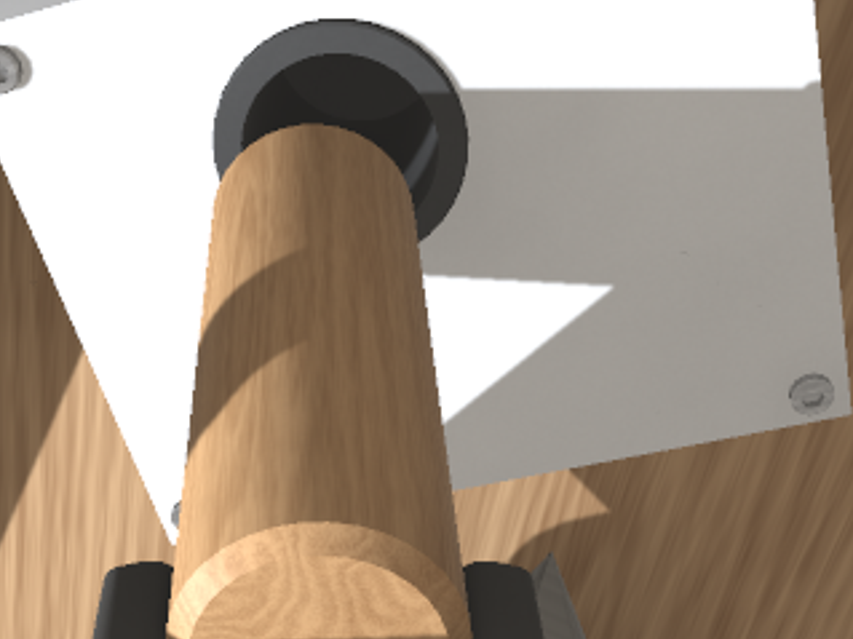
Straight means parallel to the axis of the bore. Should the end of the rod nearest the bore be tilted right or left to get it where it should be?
right

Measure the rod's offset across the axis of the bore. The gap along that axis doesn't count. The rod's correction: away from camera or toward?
Toward the camera.

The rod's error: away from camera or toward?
Away from the camera.

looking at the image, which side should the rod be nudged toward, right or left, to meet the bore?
right

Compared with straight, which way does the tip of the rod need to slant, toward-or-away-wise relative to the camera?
Toward the camera
